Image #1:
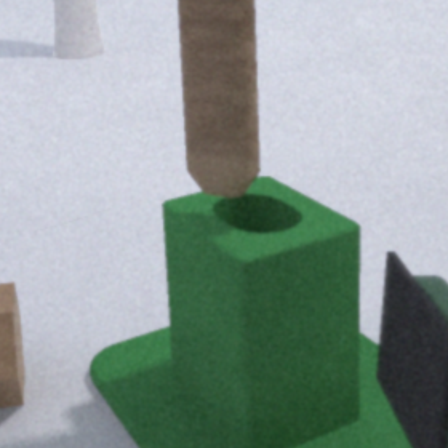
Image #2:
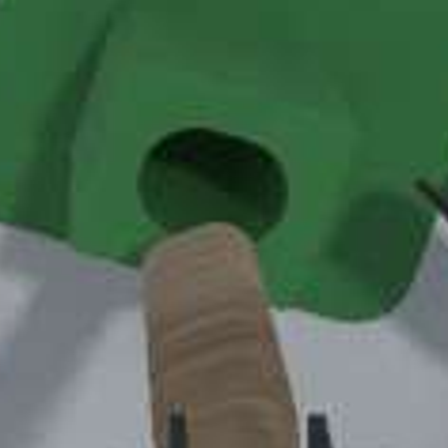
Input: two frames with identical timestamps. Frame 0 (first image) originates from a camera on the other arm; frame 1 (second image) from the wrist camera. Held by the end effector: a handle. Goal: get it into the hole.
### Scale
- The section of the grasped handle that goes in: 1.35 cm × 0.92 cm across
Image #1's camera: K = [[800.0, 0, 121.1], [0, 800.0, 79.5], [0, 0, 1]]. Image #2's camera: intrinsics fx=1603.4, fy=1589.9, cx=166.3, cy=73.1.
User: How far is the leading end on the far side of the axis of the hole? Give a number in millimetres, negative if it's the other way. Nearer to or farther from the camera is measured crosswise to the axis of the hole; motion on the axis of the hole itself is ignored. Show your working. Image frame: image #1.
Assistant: Image #1: leading end at [223, 190], hole at [255, 212]
Image #2: leading end at [197, 253], hole at [213, 188]
Let g be the gap along the axis, d the offset away from image #1's camera, and s the offset to the right in image #1
s ≈ -5.7 mm
In image #1 it looks 4.0 mm out along the axis: 0.91 g + 0.41 d + 0.01 s = 4.0
In image #2 it looks 7.2 mm out along the axis: 0.33 g - 0.83 d - 0.45 s = 7.2
Solving: g = 5.9 mm, d = -3.2 mm
Answer: -3.2

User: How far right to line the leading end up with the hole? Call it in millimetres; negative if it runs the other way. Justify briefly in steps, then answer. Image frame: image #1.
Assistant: Leading end at [223, 190], hole at [255, 212]
Gap along the axis ≈ 5.9 mm
Pushed straight in, it lands at [225, 220]
Its miss has a component of 31.1 px left
Scale that way ≈ 5.46 px/mm
Offset = 31.1 / 5.46 = 5.7 mm
Answer: 5.7

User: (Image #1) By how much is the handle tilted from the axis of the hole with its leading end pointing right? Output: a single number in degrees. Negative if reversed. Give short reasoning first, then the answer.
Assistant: Leading end at [223, 190]
30 mm back along its center line: [216, 28]
If it were straight, that would be at [216, 28]
The difference has a component of 0.0 px left
At about 5.84 px/mm, that's 0.0 / 5.84 = 0.0 mm
Its back end leans asin(0.0 / 30) = 0° that way
Answer: 0

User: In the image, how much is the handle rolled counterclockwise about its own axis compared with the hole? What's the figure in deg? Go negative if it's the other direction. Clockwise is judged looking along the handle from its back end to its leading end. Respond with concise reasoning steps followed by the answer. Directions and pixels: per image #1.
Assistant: Across its leading end, its midline runs from [203, 187] to [245, 193]
Matched to the hole, that would run from [212, 183] to [235, 197]
So it's rolled about 38° counterclockwise
Answer: 38
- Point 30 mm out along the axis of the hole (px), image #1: [250, 55]
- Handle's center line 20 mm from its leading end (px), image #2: [207, 320]
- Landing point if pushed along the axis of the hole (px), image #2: [194, 236]

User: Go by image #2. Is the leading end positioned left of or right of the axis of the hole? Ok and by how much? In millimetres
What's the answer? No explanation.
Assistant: 3.3 mm left

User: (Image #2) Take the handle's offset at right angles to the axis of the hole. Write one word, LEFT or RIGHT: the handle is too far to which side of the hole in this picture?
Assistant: LEFT
